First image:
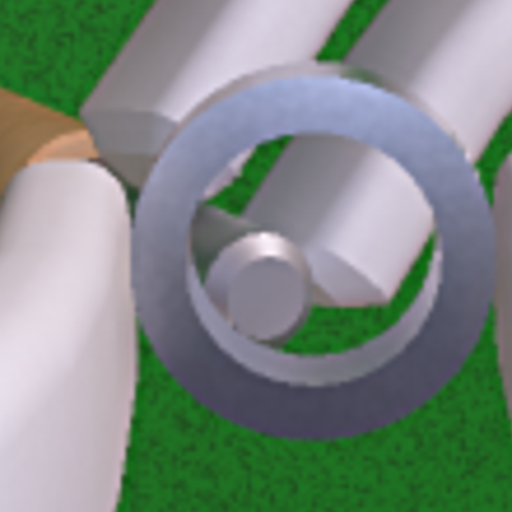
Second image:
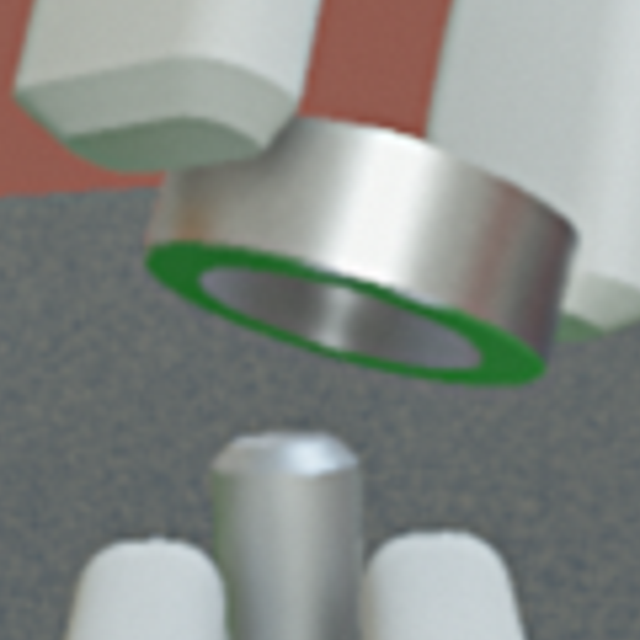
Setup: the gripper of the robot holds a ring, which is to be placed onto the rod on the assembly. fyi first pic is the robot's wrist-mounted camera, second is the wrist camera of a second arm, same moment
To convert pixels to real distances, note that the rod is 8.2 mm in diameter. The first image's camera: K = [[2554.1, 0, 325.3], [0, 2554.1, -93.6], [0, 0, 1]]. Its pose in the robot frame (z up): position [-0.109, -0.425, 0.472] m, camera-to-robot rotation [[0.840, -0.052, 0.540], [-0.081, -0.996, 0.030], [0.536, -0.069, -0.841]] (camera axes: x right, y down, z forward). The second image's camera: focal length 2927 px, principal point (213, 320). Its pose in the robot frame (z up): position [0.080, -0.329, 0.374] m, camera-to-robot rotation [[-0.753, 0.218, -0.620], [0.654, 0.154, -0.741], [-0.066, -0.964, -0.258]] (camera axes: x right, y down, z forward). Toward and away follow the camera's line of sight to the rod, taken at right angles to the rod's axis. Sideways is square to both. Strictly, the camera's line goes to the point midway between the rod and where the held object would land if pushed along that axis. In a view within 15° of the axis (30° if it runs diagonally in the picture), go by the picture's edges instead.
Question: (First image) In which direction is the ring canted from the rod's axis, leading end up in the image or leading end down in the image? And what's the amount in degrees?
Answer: up, 11°
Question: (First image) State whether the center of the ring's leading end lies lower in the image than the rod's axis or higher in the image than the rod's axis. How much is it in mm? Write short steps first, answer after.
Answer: Leading end at (312, 235), rod at (266, 297)
Gap along the axis ≈ 6.8 mm
Pushed straight on, it lands at (269, 216)
Its miss has a component of 74.8 px up in the image
Scale that way ≈ 15.15 px/mm
Offset = 74.8 / 15.15 = 4.9 mm
Answer: higher, 4.9 mm
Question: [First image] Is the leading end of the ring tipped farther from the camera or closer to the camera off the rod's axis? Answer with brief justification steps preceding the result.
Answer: Leading end at (312, 235)
10 mm back along its center line: (313, 267)
If it were straight, that would be at (381, 265)
The difference has a component of 53.9 px closer to the camera
At about 14.65 px/mm, that's 53.9 / 14.65 = 3.7 mm
Its back end leans asin(3.7 / 10) = 22° that way, so its leading end points farther from the camera
Answer: farther
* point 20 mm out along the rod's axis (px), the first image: (400, 366)
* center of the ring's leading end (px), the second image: (340, 320)
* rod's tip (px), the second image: (283, 440)
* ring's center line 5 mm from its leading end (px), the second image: (366, 233)
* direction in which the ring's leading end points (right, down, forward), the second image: [-0.28, 0.94, -0.19]
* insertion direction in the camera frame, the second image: [0.04, 1.00, 0.07]
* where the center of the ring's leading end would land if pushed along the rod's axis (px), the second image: (345, 447)
